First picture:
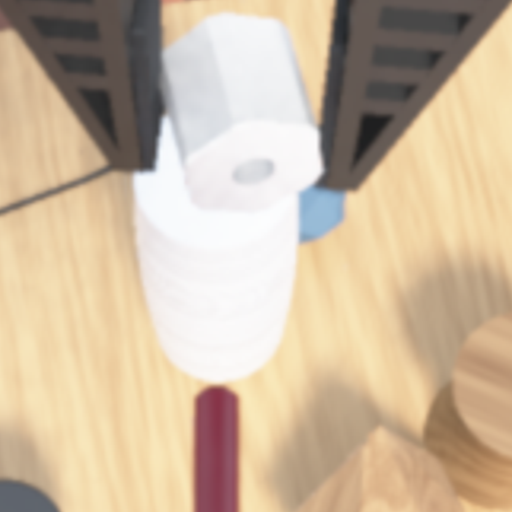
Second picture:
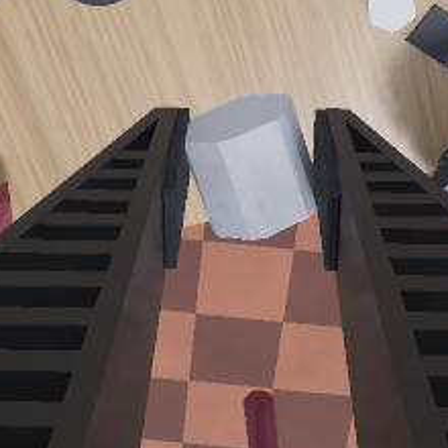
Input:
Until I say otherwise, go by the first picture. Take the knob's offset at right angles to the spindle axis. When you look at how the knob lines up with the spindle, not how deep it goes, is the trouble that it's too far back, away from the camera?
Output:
Yes
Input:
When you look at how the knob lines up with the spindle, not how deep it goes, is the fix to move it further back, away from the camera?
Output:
No
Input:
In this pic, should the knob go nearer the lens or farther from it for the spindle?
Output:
Nearer
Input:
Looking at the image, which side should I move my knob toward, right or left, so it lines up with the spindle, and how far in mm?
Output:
Left, 4.4 mm
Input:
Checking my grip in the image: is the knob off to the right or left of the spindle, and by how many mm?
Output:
Right, 4.4 mm
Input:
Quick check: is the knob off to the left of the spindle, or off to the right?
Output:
It's off to the right.
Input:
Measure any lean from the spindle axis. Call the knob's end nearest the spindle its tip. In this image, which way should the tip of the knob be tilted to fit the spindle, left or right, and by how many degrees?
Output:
Left, 12 degrees
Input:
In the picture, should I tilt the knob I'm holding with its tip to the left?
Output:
Yes
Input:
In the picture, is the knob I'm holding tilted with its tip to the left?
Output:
No
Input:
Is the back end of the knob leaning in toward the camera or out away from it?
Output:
away
